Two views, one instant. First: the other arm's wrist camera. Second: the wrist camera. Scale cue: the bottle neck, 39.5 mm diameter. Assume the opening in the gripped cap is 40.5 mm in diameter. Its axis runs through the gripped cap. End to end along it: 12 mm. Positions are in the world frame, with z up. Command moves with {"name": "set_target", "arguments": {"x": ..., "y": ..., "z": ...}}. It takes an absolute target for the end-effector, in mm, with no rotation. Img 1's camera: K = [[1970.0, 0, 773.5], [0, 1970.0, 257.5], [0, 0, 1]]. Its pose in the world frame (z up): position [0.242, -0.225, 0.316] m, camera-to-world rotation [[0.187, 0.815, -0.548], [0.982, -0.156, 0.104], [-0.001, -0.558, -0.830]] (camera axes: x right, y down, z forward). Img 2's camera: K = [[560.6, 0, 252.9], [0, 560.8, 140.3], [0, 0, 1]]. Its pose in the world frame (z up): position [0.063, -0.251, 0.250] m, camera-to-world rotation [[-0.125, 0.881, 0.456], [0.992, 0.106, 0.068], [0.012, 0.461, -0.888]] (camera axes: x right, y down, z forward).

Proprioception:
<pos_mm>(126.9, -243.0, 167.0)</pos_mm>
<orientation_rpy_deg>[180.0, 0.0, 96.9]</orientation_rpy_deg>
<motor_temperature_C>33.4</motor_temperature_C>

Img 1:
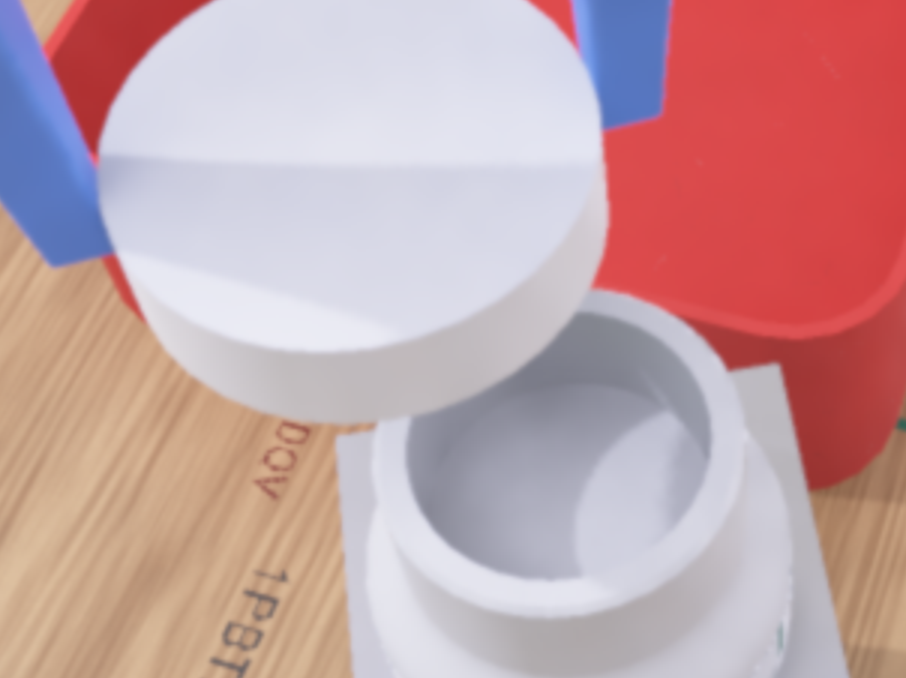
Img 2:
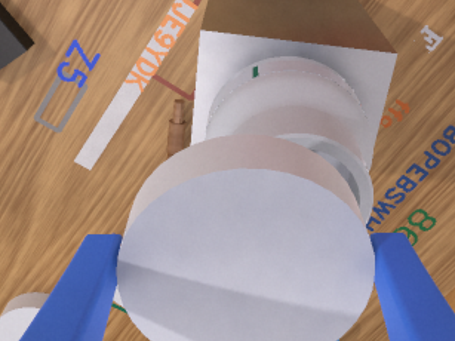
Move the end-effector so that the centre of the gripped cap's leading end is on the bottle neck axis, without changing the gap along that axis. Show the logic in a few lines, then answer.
Now at (126.9, -243.0, 167.0)
Move by (10.6, 13.9, 0.0)
x: 126.9 + 10.6 = 137.5
y: -243.0 + 13.9 = -229.1
z: 167.0 + 0.0 = 167.0
Answer: {"name": "set_target", "arguments": {"x": 137.5, "y": -229.1, "z": 167.0}}

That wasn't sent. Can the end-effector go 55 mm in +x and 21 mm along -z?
{"name": "set_target", "arguments": {"x": 181.9, "y": -243.0, "z": 146.0}}
